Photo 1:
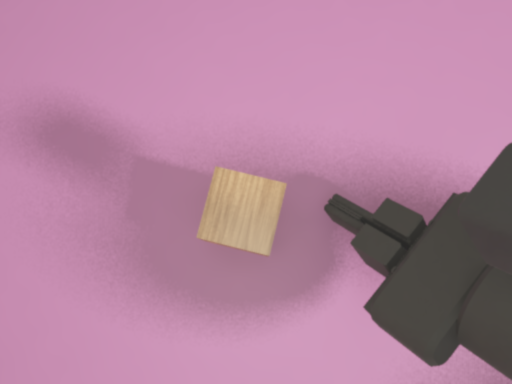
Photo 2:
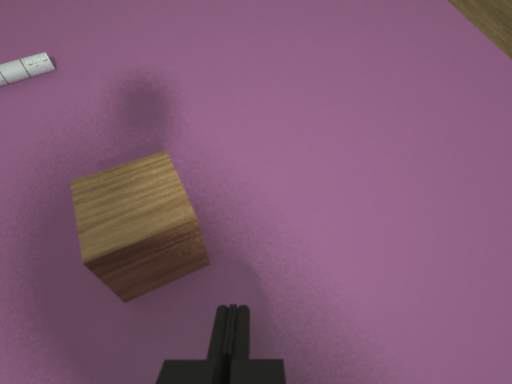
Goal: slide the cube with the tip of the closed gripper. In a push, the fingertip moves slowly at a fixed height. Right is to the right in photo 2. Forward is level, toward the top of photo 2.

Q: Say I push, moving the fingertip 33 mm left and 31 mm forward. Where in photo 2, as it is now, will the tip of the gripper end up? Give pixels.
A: (171, 258)

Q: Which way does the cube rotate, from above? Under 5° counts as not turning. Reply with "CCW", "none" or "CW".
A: none

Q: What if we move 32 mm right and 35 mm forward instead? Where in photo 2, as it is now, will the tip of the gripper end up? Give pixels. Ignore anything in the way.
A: (299, 252)

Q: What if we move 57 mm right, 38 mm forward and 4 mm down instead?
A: (346, 248)

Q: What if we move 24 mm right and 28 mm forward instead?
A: (284, 264)
